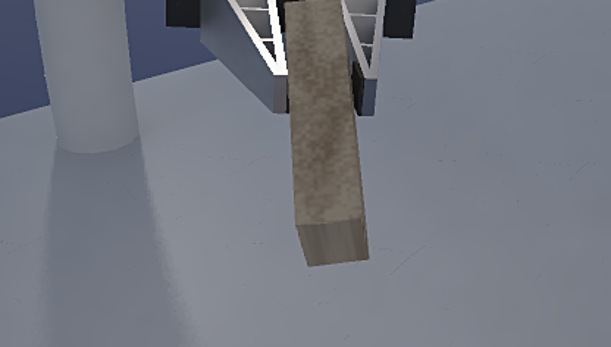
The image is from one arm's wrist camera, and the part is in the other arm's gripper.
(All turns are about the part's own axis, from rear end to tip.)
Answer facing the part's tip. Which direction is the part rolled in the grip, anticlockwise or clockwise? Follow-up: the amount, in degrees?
Anticlockwise, 14°
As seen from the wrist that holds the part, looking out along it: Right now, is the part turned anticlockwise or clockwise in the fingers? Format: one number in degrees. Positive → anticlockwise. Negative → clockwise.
-14
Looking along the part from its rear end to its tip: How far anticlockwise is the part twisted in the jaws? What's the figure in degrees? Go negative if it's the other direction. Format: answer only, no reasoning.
-14
